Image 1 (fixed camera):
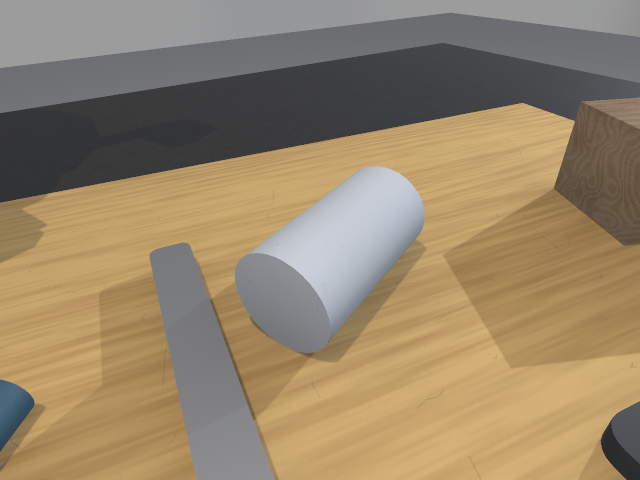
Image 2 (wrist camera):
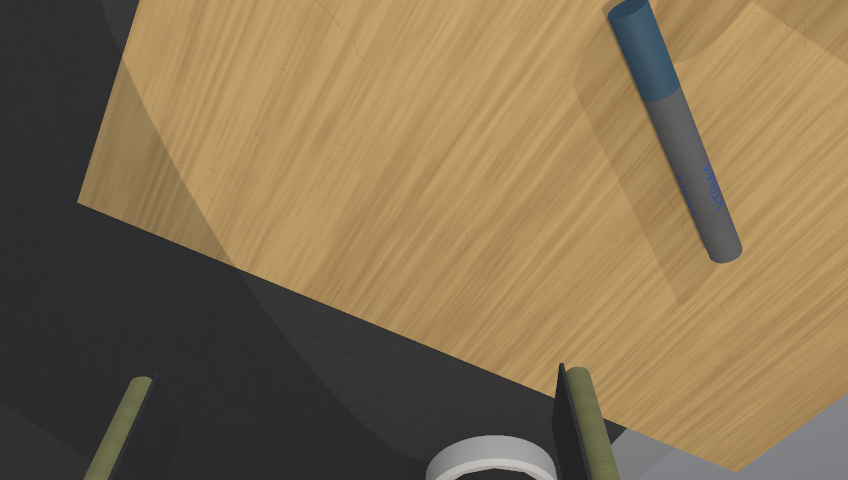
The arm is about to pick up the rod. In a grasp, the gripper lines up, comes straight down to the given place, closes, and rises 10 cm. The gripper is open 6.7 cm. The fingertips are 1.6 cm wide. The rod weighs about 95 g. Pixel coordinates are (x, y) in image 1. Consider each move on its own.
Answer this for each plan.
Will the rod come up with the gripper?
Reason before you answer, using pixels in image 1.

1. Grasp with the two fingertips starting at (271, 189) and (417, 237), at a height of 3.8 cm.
Way in: clear.
The fingers overlap it by 0.4 cm from their tips.
They meet a corner or a slope.
That's too steep for friction to hold.
Answer: No

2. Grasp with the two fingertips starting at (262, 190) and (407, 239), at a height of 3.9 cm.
Way in: clear.
The fingers overlap it by 0.3 cm from their tips.
They meet a corner or a slope.
That's too steep for friction to hold.
Answer: No

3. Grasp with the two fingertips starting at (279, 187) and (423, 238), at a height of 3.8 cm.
Way in: clear.
The fingers overlap it by 0.3 cm from their tips.
They meet a corner or a slope.
That's too steep for friction to hold.
Answer: No

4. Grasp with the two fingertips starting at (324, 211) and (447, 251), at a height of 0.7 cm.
Way in: clear.
The fingers overlap it by 3.4 cm from their tips.
Width at the pads: 4.1 cm
Once gripped, the pads press on it head-on.
Weight: about 95 g
Center of mass: (338, 249), 3.8 cm horizontally from the middle of where it's gripped
The pads can hold that.
Answer: Yes

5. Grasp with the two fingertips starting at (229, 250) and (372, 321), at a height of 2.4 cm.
Way in: clear.
The fingers overlap it by 1.8 cm from their tips.
Width at the pads: 4.1 cm
Once gripped, the pads press on it about 5° from head-on.
Weight: about 95 g
Center of mass: (338, 249), 2.9 cm horizontally from the middle of where it's gripped
The pads can hold that.
Answer: Yes
